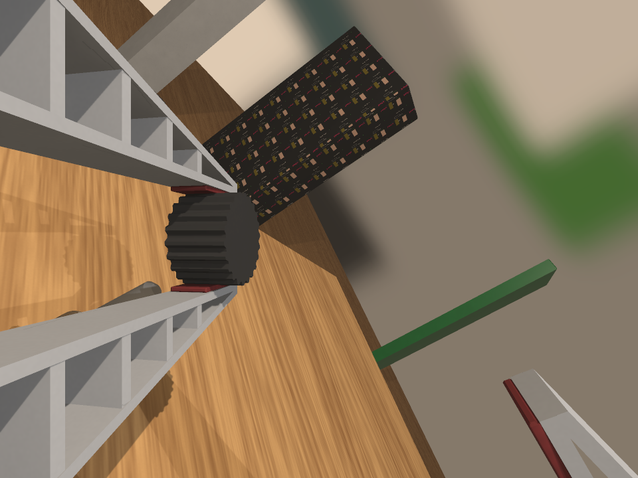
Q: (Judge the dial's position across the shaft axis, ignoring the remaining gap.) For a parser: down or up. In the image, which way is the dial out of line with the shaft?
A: up
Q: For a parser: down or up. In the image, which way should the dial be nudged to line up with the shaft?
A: down
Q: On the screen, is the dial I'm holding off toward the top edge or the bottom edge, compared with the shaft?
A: top
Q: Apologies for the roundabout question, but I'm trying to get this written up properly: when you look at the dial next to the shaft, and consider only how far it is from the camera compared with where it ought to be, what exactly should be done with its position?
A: Move it farther from the camera
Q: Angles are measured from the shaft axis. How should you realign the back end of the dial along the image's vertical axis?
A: Tilt it up
